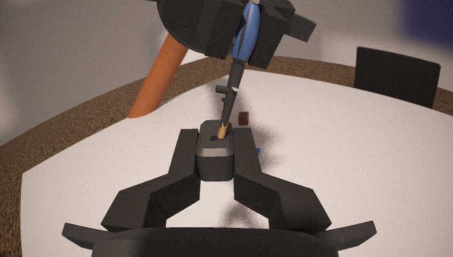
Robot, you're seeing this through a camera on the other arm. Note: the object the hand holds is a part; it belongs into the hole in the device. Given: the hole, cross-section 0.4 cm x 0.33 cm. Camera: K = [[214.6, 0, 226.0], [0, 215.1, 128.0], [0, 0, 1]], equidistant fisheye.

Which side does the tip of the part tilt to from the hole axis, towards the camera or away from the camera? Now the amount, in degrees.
Towards, 9°
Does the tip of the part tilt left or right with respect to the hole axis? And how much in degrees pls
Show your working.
Tip at (220, 137)
50 mm back along its center line: (250, 15)
If it were straight, that would be at (217, 9)
The difference has a component of 35.1 px right
At about 2.83 px/mm, that's 35.1 / 2.83 = 12.4 mm
Its back end leans asin(12.4 / 50) = 14° that way, so its tip points left
Answer: Left, 14°
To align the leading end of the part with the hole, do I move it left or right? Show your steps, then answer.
Tip at (220, 137), hole at (213, 138)
Gap along the axis ≈ 0.6 mm
Pushed straight in, it lands at (220, 138)
Its miss has a component of 7.4 px right
Scale that way ≈ 2.39 px/mm
Offset = 7.4 / 2.39 = 3.1 mm
Answer: Left
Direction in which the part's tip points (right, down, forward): [-0.23, 0.91, 0.35]
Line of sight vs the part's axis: 67°
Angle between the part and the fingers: 66°
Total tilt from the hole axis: 17°
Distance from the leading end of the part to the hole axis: 3.1 mm
